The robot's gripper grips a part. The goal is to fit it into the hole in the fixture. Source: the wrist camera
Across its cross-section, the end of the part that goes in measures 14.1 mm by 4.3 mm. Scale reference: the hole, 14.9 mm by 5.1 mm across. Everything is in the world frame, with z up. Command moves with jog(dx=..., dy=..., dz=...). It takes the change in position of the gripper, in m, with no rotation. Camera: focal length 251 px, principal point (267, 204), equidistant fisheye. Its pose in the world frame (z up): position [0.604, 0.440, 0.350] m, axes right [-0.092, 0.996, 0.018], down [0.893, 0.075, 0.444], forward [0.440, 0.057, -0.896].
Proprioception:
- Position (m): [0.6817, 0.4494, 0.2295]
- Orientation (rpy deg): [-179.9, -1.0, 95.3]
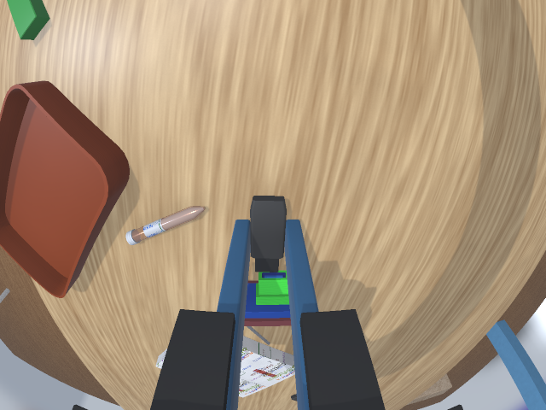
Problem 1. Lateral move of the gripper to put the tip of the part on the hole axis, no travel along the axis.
jog(dx=-0.0004, dy=0.0042, dz=0.0016)
